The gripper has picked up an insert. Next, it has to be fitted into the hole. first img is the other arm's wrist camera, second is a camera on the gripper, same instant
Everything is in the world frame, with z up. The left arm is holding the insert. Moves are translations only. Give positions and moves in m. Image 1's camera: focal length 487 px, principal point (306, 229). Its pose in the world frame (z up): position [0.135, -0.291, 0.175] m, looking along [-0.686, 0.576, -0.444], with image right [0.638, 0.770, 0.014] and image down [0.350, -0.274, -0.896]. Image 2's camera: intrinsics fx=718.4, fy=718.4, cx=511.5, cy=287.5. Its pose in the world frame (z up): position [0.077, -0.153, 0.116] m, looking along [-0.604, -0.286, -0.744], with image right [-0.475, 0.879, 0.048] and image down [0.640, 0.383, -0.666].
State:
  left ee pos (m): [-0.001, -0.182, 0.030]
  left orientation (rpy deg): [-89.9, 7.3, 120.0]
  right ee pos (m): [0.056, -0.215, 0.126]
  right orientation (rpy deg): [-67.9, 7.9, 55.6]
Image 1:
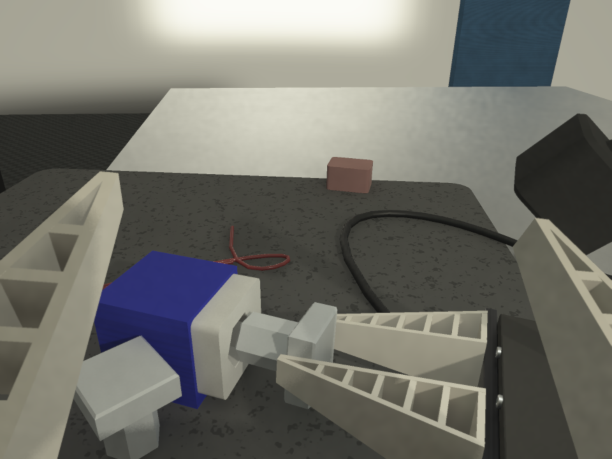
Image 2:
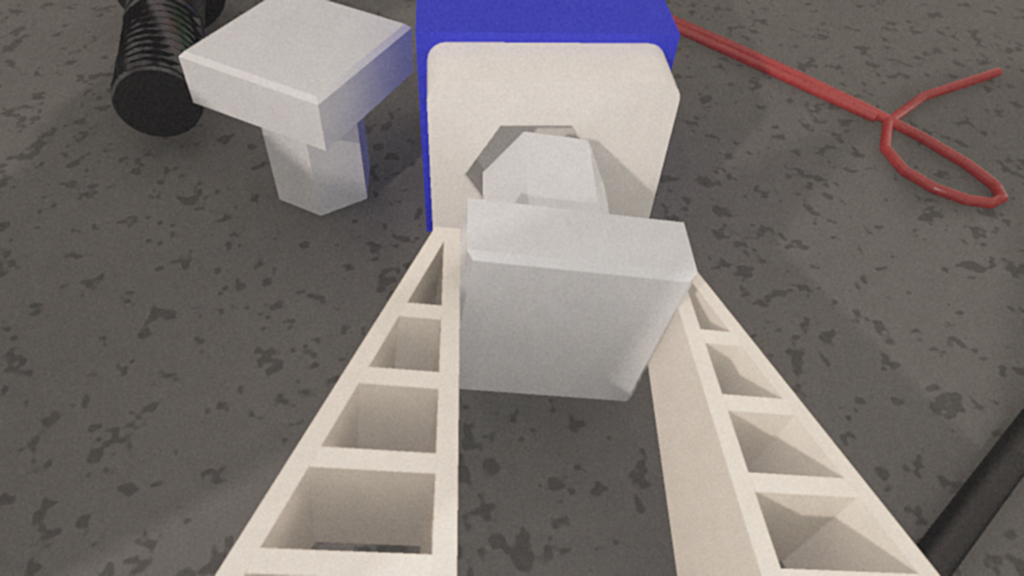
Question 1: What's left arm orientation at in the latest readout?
[-89.9, 7.3, 120.0]
